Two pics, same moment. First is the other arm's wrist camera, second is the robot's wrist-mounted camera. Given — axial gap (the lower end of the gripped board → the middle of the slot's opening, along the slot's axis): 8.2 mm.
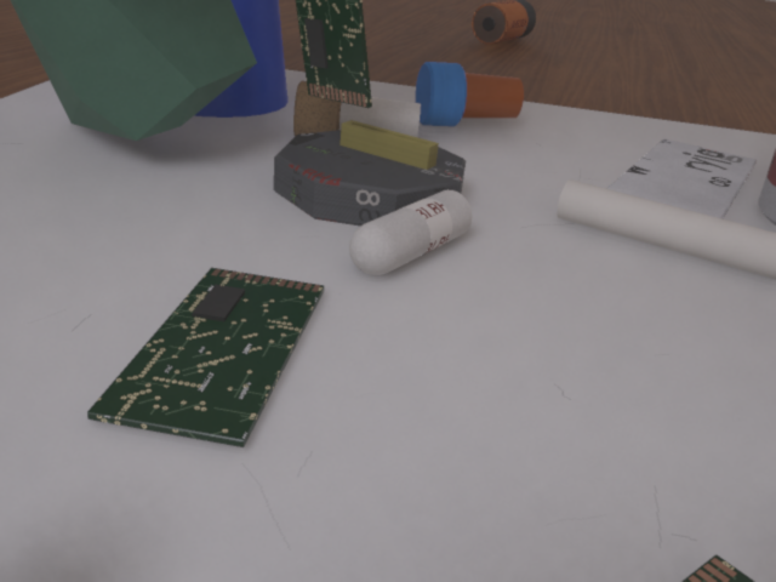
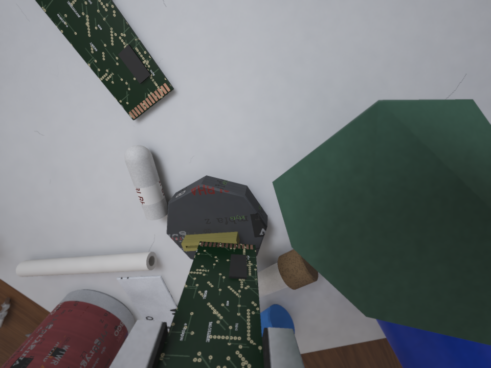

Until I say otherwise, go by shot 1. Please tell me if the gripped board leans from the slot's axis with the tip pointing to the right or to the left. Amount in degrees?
10.6 deg right
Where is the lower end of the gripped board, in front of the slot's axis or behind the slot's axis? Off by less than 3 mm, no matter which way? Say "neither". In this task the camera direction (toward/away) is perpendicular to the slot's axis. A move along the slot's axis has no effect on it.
neither
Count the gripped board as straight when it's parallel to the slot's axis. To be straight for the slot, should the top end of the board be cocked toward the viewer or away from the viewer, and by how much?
Away from the viewer, 2.7°
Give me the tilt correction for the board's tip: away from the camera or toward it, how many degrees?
Toward the camera, 2.7°
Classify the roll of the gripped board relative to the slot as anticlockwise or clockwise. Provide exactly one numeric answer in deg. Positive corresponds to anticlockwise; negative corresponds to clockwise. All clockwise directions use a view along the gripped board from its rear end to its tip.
-13.7
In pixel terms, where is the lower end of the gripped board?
(339, 101)
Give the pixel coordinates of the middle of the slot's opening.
(389, 133)
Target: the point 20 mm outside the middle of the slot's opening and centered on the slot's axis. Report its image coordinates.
(395, 67)
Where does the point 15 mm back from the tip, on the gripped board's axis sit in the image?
(333, 50)
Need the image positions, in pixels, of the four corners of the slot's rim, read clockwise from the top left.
(350, 123), (353, 122), (430, 143), (427, 144)
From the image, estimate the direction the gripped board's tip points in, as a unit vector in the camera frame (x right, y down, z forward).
[0.09, 0.86, 0.50]
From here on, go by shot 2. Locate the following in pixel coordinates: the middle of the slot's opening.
(209, 245)
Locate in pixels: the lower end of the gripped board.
(227, 244)
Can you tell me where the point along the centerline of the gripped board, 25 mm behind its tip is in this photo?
(222, 282)
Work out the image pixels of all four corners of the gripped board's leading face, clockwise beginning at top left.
(199, 240), (255, 244), (255, 247), (199, 243)
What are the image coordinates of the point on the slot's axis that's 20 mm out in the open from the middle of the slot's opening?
(198, 276)
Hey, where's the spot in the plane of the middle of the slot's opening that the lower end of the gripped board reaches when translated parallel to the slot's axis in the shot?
(230, 233)
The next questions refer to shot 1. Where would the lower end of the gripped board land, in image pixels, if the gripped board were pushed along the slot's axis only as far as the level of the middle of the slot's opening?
(337, 127)
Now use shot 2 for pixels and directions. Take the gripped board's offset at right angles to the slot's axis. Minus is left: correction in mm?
-8.9 mm
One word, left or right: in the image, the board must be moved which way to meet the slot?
left
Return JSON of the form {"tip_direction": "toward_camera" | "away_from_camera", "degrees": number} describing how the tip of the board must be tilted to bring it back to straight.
{"tip_direction": "toward_camera", "degrees": 10.4}
